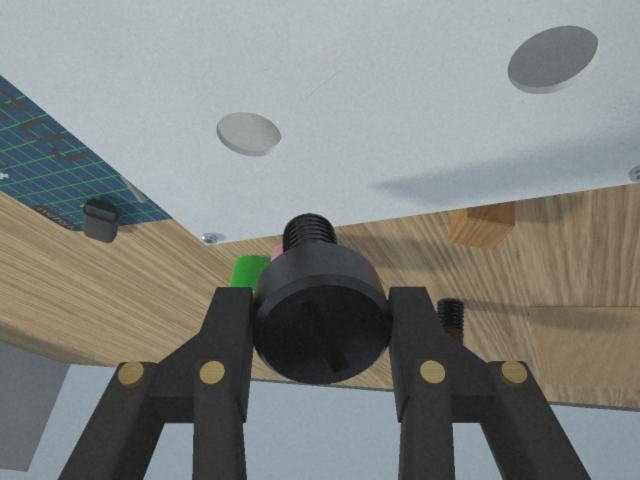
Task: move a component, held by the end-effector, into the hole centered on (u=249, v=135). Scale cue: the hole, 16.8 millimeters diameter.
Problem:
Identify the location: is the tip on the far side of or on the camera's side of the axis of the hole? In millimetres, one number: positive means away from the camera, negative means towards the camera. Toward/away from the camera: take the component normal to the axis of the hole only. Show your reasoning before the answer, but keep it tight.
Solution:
Tip at (308, 236), hole at (249, 135)
Gap along the axis ≈ 12.3 mm
Pushed straight in, it lands at (312, 201)
Its miss has a component of 54.4 px away from the camera
Scale that way ≈ 2.16 px/mm
Offset = 54.4 / 2.16 = 25.2 mm
So: 25.2
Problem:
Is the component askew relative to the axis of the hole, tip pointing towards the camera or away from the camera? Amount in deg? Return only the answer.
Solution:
Away, 32 degrees
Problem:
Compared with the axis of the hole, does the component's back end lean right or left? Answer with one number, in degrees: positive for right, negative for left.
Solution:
5
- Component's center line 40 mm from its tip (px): (322, 323)
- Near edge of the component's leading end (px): (311, 213)
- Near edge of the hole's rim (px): (249, 112)
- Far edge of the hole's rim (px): (248, 156)
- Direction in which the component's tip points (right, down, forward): [-0.08, -0.48, 0.87]
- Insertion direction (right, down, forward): [0.09, -0.87, 0.49]
